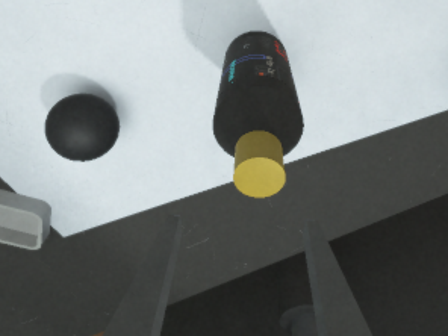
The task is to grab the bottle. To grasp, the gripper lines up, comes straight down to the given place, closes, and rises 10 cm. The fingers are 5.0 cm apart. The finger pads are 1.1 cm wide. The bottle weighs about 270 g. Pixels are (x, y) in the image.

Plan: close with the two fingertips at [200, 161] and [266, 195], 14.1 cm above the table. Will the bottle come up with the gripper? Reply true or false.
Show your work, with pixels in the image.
Way in: clear.
Between the pads: nothing. They close 0.8 cm to the side of it.
Answer: false
